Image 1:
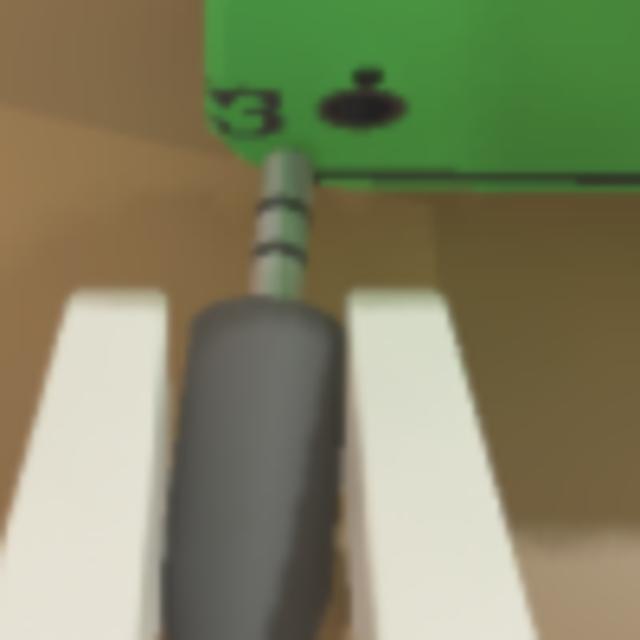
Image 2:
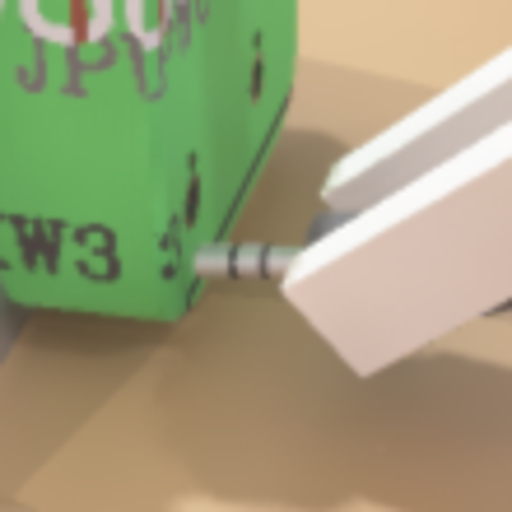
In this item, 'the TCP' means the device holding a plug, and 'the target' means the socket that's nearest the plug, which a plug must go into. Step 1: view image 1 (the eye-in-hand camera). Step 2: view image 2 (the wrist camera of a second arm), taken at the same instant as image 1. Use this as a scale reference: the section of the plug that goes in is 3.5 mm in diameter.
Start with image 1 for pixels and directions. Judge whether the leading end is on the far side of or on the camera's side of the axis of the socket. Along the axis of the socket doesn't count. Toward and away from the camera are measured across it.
Far side
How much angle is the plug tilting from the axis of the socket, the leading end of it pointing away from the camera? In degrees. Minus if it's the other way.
11
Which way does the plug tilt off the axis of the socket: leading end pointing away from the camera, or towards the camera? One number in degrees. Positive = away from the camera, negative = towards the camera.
11
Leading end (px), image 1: (289, 159)
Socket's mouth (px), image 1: (361, 108)
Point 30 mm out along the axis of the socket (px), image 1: (371, 559)
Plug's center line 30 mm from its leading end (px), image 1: (245, 570)
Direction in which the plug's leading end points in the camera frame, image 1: [0.10, -0.85, 0.52]
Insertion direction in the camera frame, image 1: [0.00, -0.93, 0.36]
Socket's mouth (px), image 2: (192, 201)
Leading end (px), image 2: (197, 261)
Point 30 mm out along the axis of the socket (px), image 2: (475, 232)
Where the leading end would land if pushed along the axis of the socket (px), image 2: (182, 260)
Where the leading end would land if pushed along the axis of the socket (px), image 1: (289, 137)
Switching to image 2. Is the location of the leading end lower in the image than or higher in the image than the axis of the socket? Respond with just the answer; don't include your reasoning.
Lower
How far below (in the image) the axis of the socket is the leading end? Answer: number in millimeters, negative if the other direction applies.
6.1
